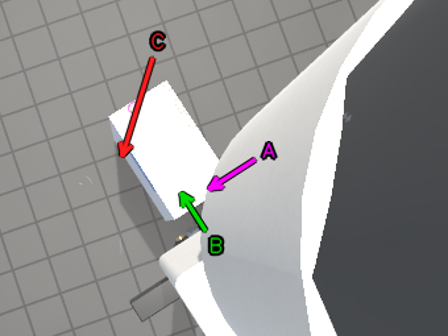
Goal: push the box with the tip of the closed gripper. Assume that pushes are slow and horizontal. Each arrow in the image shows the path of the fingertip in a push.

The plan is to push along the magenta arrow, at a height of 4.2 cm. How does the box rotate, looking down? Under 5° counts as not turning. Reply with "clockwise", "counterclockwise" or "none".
clockwise
